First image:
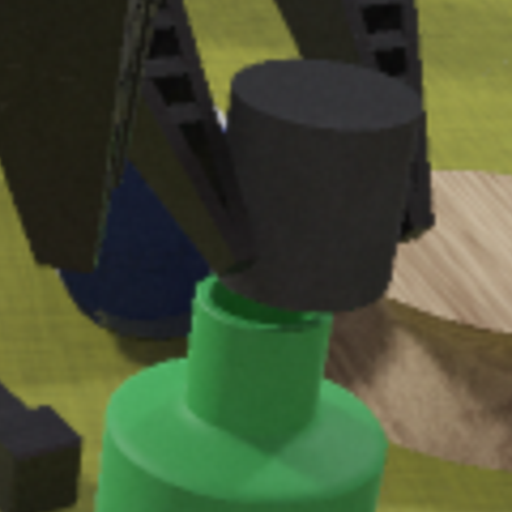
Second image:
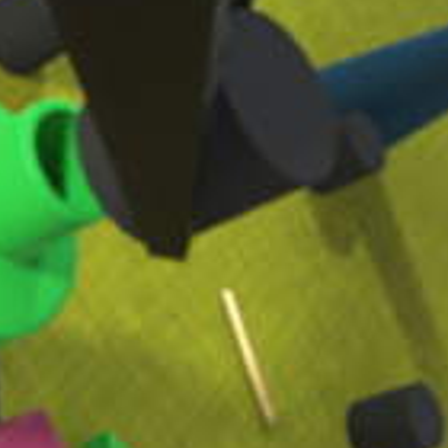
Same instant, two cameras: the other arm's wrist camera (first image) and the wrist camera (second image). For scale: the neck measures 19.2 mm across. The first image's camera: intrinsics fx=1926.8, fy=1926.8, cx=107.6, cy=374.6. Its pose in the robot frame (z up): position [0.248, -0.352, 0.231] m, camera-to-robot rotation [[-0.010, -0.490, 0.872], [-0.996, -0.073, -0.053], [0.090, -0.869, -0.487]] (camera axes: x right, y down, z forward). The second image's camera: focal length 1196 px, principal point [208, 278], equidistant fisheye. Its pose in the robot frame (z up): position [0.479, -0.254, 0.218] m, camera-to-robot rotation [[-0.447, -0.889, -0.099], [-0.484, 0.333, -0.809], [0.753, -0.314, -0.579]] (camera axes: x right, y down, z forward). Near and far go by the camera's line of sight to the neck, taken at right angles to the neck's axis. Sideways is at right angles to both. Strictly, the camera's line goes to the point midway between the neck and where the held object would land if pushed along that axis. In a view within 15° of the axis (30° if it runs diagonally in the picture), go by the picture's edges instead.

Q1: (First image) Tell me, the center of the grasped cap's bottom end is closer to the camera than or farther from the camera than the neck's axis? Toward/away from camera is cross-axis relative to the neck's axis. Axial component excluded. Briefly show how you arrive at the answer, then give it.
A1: The first image: leading end at [298, 271], neck at [265, 298]
The second image: leading end at [137, 166], neck at [75, 158]
Let g be the gap along the axis, d the offset away from the first image's camera, and s the offset to the right in the first image
s ≈ 4.0 mm
In the first image it looks 4.2 mm out along the axis: 0.9 g + 0.44 d = 4.2
In the second image it looks 5.2 mm across the axis (down is positive): -0.98 d + 0.21 s = 5.2
Solving: g = 6.8 mm, d = -4.4 mm
=> closer
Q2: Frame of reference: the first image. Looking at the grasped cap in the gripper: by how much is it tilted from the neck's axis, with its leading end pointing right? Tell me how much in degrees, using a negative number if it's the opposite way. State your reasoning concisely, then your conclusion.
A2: Leading end at [298, 271]
20 mm back along its center line: [320, 133]
If it were straight, that would be at [320, 133]
The difference has a component of 0.0 px left
At about 7.75 px/mm, that's 0.0 / 7.75 = 0.0 mm
Its rear end leans asin(0.0 / 20) = 0° that way
=> 0
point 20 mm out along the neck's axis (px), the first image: [284, 164]
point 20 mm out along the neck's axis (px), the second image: [179, 102]
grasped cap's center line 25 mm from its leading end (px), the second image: [276, 95]
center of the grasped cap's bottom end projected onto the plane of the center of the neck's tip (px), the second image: [103, 183]
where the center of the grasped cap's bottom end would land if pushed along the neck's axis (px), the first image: [292, 316]
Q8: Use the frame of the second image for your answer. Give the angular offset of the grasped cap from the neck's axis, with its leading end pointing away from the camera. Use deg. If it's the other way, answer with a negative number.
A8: 0
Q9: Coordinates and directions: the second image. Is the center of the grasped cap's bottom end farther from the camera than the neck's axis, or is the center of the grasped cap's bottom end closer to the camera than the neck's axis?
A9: farther
